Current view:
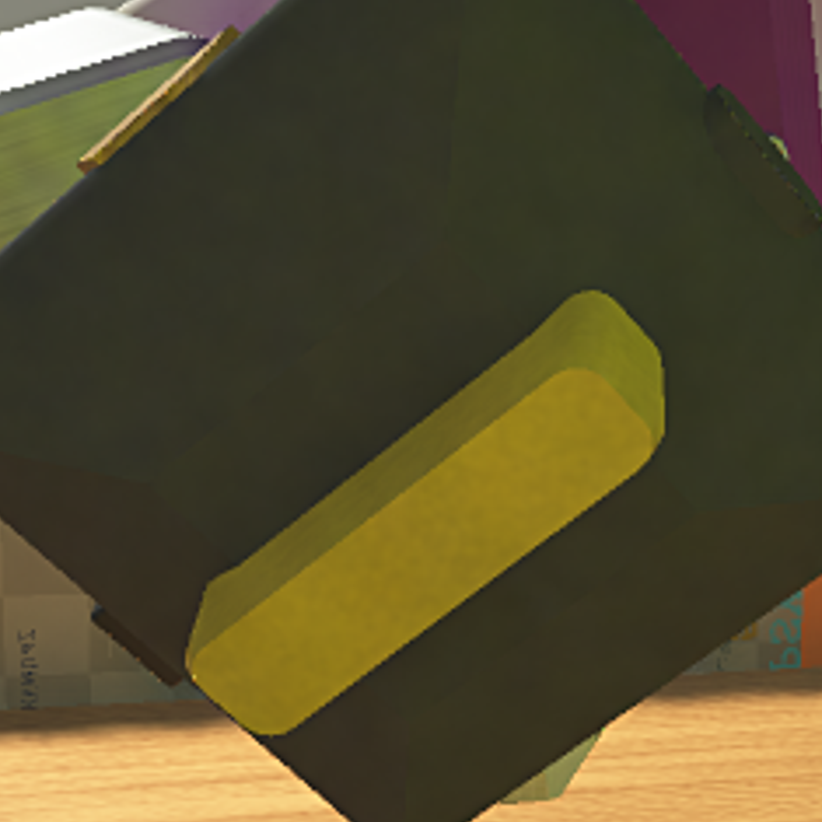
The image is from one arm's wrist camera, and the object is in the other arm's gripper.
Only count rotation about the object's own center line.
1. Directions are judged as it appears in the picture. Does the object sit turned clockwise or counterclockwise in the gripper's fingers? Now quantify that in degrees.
32° counterclockwise
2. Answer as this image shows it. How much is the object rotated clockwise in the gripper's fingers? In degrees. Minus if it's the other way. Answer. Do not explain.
-32
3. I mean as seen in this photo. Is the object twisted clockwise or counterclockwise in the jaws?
counterclockwise
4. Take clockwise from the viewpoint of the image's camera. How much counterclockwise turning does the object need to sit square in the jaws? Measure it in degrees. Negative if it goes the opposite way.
-32
